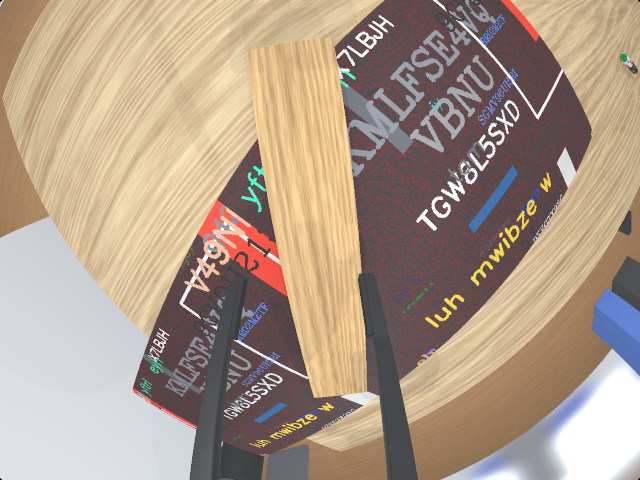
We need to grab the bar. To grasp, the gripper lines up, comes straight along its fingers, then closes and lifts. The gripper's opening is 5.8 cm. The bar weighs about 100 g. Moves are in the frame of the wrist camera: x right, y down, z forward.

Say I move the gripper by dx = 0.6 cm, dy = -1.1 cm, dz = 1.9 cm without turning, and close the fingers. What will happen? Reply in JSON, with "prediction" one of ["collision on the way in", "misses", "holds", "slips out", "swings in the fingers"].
{"prediction": "holds"}

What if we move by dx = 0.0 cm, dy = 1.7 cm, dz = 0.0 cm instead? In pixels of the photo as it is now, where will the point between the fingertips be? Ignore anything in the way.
[301, 311]

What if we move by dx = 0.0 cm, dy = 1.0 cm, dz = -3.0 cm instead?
[295, 316]

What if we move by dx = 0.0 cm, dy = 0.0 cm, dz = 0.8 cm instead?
[302, 276]

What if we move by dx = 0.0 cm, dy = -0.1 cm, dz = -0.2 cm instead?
[300, 278]
